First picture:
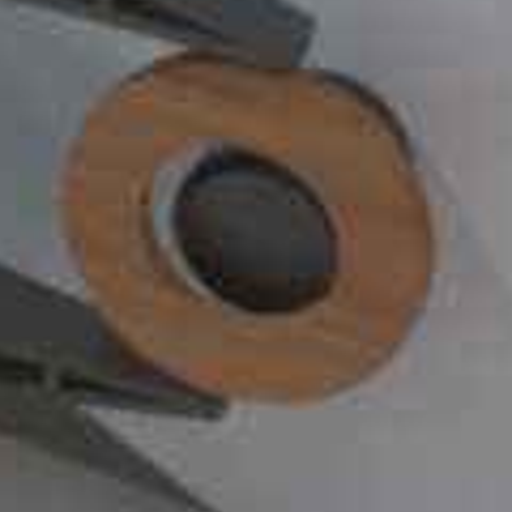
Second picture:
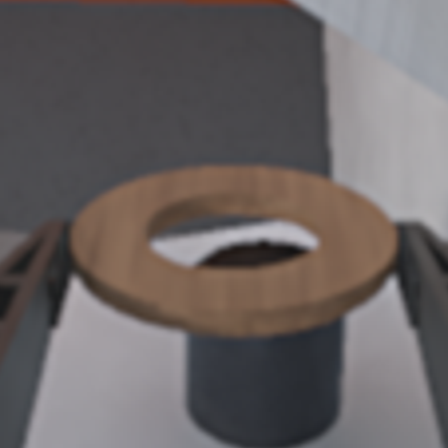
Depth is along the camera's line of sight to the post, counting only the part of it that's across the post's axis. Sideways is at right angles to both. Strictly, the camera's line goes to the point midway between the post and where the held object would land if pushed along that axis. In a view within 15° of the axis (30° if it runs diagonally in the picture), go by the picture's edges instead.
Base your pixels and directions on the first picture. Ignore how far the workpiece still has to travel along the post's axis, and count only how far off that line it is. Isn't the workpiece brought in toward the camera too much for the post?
Yes
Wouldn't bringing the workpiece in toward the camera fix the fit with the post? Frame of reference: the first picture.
No
